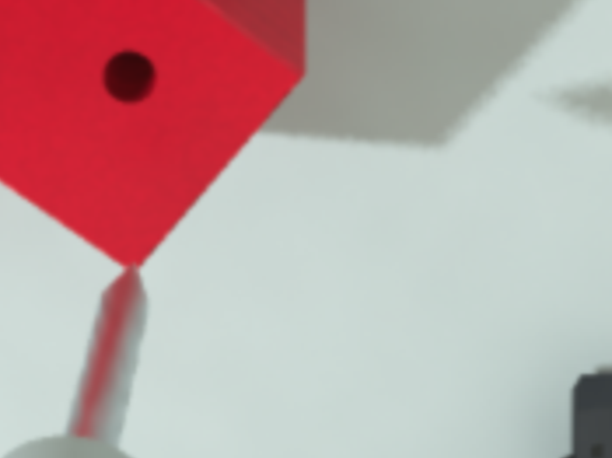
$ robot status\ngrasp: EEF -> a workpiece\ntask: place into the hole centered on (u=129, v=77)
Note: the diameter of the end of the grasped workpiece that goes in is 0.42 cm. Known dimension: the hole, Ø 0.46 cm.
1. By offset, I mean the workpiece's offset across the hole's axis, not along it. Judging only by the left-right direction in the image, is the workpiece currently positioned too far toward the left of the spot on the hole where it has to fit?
No
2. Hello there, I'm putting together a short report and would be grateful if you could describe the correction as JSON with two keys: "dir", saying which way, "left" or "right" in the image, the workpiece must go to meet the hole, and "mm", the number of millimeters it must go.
{"dir": "left", "mm": 3.0}
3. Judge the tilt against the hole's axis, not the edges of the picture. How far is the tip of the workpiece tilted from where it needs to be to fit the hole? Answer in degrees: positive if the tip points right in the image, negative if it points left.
+2°
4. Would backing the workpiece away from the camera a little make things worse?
Yes
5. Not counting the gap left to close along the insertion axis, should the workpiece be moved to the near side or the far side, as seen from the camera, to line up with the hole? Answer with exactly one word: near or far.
near
